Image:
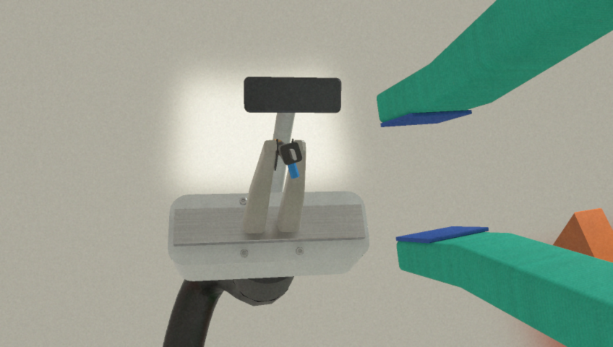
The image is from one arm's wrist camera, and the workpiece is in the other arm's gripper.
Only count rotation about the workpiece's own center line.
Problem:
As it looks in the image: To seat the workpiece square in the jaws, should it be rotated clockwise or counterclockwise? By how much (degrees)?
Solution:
16.7° clockwise
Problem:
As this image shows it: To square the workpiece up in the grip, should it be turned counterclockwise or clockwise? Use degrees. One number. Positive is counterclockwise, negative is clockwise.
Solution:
-16.7
